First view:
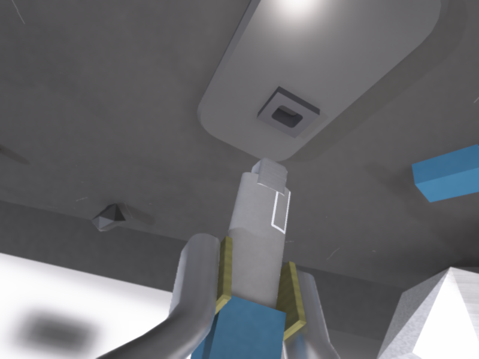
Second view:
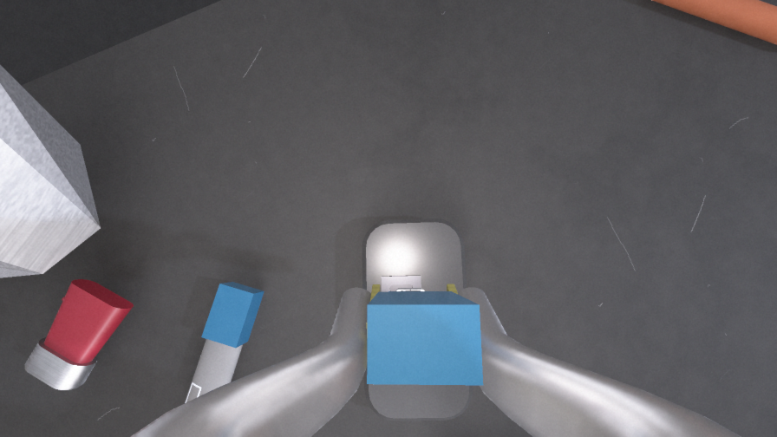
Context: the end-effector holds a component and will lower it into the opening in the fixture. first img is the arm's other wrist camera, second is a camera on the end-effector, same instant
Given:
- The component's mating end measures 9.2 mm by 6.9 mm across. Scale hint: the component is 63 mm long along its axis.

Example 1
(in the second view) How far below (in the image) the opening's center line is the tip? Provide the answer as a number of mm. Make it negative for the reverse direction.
-1.0
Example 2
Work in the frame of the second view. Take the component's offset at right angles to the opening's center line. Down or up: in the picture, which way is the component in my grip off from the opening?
up
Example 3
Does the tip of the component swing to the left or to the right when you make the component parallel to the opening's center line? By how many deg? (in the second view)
left, 0.4 degrees
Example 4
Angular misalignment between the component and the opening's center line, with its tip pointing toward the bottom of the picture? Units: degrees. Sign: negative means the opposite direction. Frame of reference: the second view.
1.4
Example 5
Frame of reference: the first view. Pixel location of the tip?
(270, 166)
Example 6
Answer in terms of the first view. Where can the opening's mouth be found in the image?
(287, 117)
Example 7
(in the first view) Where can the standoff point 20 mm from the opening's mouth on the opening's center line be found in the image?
(279, 162)
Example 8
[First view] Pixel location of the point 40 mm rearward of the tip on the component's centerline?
(244, 306)
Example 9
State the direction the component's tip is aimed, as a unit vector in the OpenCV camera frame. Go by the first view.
[0.20, -0.82, 0.53]
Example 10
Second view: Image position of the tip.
(409, 297)
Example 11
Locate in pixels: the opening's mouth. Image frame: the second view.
(401, 293)
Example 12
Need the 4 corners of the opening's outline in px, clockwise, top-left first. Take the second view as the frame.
(389, 284), (412, 284), (413, 302), (390, 302)
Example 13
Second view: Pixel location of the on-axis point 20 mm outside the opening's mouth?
(402, 299)
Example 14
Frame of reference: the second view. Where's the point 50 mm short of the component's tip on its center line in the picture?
(418, 326)
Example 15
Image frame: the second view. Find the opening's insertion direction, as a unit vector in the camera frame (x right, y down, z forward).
[0.03, 0.13, 0.99]
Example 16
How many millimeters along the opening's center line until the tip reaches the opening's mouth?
22.5 mm
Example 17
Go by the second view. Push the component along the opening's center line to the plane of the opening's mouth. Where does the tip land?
(407, 290)
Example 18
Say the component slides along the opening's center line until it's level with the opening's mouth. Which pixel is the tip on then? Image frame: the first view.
(279, 115)
